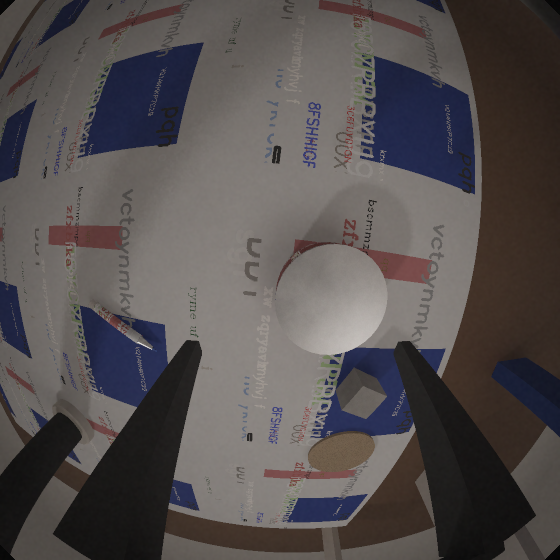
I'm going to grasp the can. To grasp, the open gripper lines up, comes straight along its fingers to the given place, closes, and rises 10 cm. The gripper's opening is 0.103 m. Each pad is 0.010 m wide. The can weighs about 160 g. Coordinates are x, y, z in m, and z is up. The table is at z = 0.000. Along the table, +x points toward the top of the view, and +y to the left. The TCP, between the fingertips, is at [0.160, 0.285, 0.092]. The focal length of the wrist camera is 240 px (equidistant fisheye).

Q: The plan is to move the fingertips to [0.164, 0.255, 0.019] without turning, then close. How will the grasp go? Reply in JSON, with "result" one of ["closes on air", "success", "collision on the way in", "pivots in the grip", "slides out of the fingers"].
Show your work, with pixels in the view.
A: Open fingertips: [267, 299] and [390, 300]
Their height above the table: 0.019 m
Way in: clear.
The fingers overlap it by 0.019 m from their tips.
Width at the pads: 0.084 m
Once gripped, the pads press on it head-on.
Weight: about 160 g
Center of mass: [329, 296]
The pads can hold that.
Answer: {"result": "success"}
